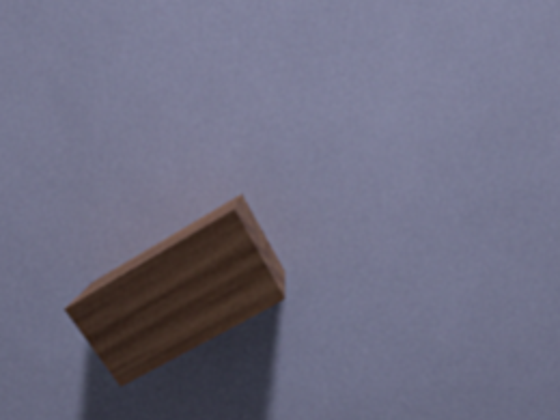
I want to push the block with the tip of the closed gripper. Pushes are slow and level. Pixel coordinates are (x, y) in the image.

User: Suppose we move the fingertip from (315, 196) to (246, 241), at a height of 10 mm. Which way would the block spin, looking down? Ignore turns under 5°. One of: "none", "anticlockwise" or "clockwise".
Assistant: none

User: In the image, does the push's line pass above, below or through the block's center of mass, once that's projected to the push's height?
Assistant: Through it

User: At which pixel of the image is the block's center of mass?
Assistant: (181, 289)
